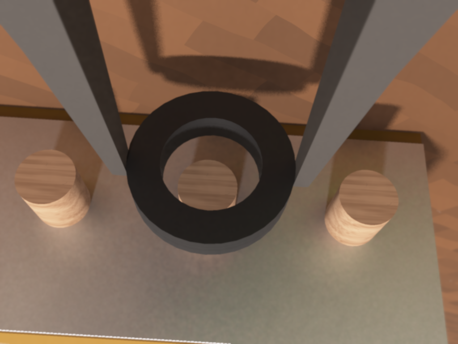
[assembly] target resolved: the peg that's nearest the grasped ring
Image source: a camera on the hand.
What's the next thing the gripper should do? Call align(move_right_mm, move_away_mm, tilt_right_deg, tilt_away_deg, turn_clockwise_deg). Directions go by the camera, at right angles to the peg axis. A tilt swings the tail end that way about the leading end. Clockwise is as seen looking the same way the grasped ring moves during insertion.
align(-1.1, 0.1, 0, 0, 0)
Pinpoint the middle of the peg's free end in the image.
[207, 186]
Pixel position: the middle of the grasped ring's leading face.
[211, 177]
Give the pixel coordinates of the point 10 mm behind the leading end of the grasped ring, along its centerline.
[211, 162]
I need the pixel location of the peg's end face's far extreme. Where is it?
[207, 159]
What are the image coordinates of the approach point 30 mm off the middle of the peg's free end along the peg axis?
[207, 139]
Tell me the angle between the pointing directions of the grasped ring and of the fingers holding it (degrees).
0 degrees
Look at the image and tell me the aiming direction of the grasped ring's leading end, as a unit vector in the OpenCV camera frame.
[-0.04, 0.42, 0.91]
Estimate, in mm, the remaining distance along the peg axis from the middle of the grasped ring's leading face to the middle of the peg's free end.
6.8 mm
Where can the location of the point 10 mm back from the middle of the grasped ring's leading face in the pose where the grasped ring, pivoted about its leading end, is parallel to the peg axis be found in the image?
[211, 162]
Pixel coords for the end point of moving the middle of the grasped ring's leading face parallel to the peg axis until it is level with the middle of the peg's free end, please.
[211, 186]
